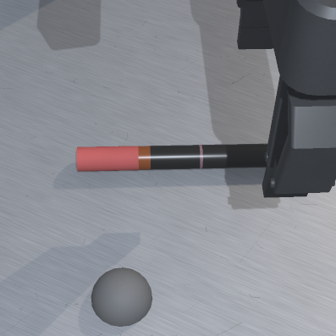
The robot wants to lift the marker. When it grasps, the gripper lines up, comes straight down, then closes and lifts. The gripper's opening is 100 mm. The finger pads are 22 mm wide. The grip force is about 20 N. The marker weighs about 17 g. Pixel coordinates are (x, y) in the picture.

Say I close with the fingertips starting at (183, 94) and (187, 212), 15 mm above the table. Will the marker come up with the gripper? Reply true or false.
false
